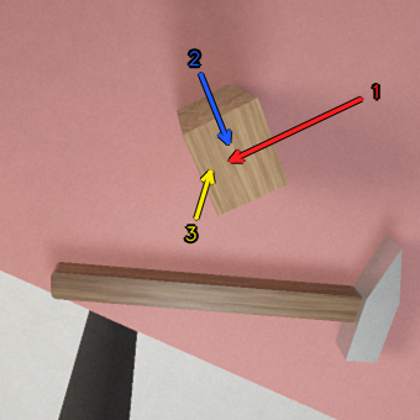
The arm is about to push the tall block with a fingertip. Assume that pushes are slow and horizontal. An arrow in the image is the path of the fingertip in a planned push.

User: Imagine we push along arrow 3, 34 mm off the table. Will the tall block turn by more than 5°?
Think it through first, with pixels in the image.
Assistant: The push goes from (196, 218) to (210, 171).
In the image, it goes mostly up.
The center of mass is at (224, 141). Projected to the push's height, it's at (221, 138).
The push's line passes through the center of mass.
Pushing up, through the center of mass, slides it with almost no turn.
Answer: No.
